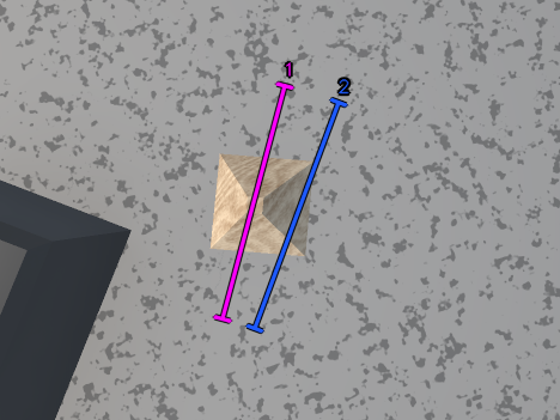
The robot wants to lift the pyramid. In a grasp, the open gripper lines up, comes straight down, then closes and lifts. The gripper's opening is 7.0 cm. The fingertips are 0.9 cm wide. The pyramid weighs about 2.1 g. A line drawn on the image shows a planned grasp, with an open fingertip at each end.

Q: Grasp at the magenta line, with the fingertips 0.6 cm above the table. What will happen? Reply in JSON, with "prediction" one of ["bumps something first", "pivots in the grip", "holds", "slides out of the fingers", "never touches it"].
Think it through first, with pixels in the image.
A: Open fingertips: (222, 318) and (284, 85)
Way in: clear.
The fingers overlap it by 0.4 cm from their tips.
They meet a corner or a slope.
That's too steep for friction to hold.
Answer: {"prediction": "slides out of the fingers"}
